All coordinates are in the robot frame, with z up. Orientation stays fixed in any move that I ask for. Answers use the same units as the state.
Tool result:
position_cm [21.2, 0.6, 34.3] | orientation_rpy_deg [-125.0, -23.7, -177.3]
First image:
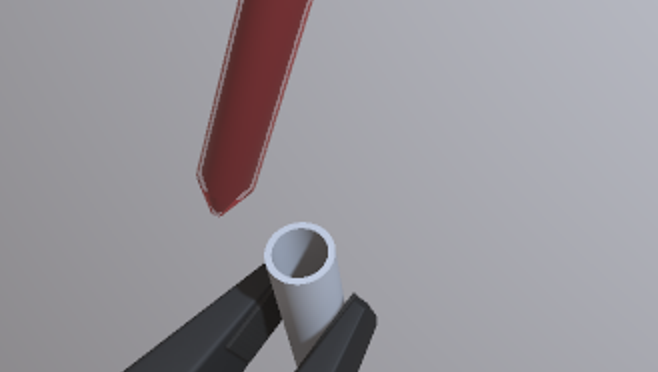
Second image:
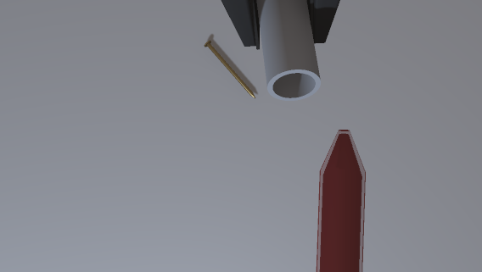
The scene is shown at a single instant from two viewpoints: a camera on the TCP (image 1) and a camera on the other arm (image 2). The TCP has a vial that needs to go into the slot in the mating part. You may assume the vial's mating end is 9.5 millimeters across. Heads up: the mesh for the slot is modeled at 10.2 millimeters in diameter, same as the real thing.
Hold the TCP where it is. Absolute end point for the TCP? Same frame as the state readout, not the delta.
[21.2, 0.6, 34.3]
